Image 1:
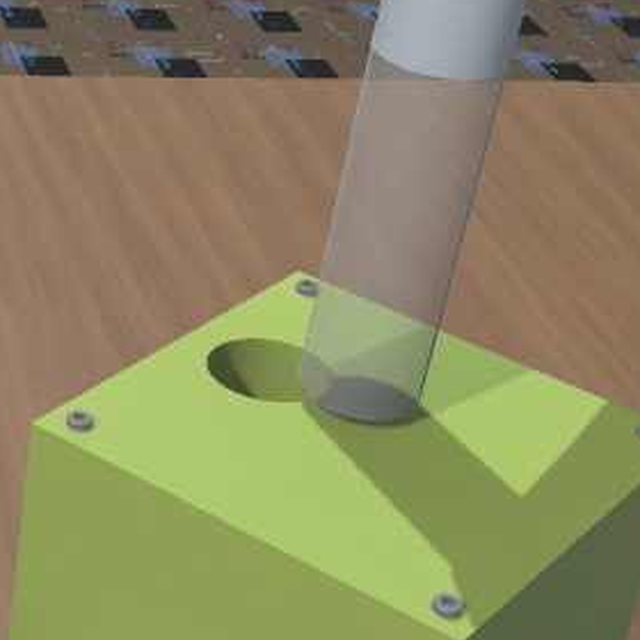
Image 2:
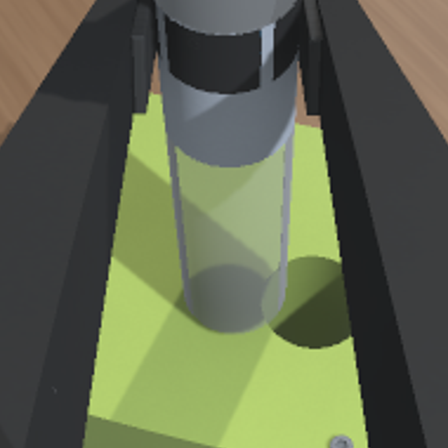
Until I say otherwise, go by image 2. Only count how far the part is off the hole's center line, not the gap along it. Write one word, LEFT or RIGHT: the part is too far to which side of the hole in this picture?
LEFT
